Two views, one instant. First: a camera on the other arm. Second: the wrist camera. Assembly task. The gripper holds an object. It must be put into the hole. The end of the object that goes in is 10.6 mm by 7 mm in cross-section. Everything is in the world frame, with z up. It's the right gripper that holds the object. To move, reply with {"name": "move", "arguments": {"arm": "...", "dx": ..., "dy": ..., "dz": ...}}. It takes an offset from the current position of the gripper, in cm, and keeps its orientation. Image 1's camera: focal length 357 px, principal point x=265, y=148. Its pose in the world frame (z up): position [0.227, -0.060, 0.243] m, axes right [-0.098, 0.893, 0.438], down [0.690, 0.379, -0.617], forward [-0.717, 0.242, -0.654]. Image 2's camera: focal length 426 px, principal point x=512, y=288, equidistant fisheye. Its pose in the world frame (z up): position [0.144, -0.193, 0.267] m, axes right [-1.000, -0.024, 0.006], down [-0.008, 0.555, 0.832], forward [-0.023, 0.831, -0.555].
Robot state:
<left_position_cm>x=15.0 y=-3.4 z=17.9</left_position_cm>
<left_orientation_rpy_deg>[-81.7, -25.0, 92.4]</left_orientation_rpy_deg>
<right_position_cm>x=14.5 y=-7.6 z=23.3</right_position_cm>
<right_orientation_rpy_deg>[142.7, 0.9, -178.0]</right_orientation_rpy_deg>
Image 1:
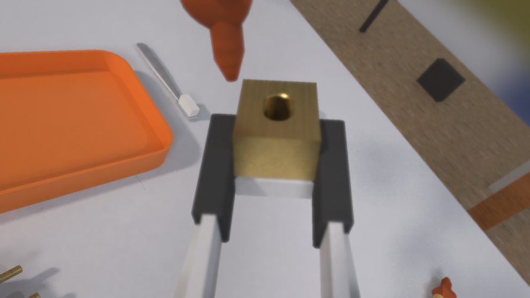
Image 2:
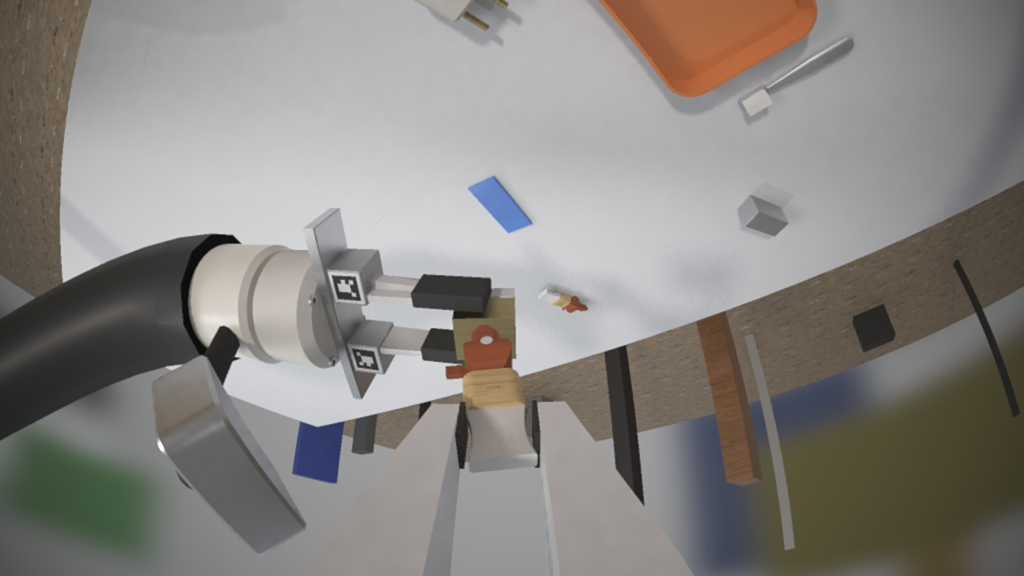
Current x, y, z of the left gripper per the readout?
x=15.0 y=-3.4 z=17.9
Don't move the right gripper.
{"name": "move", "arguments": {"arm": "right", "dx": 0.0, "dy": 0.0, "dz": 0.0}}
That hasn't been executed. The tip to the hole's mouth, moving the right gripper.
{"name": "move", "arguments": {"arm": "right", "dx": 0.0, "dy": 1.4, "dz": -0.2}}
